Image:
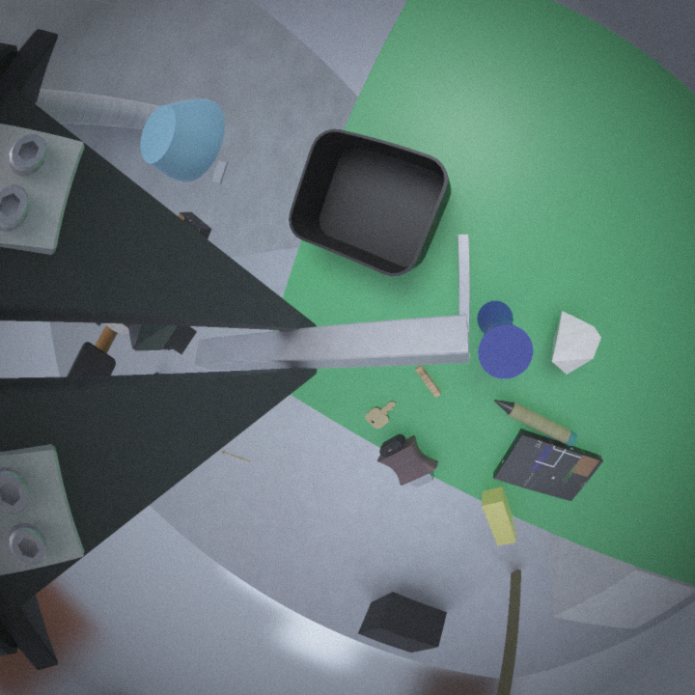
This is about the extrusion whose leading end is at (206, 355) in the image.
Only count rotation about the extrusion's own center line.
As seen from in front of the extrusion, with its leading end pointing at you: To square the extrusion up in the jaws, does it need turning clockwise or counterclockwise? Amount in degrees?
17 degrees clockwise
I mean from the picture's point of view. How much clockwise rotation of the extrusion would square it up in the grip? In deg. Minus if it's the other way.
-17
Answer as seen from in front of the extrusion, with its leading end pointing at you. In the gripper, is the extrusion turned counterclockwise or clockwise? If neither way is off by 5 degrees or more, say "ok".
counterclockwise
